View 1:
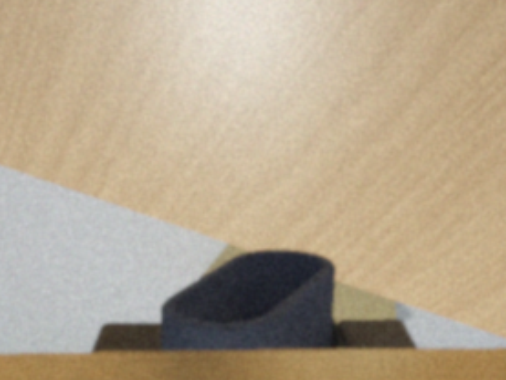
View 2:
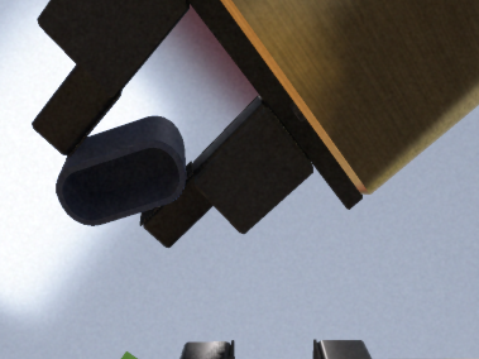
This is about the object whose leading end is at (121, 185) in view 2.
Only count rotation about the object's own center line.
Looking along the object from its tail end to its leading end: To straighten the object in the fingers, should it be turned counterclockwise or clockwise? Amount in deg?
Clockwise, 26.6°
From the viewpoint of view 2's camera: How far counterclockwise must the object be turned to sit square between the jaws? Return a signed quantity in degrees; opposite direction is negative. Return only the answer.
26.6
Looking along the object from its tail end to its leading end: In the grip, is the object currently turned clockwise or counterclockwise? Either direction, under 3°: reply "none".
Counterclockwise
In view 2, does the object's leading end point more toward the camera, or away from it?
Toward
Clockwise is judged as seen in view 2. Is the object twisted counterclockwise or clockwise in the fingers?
Clockwise
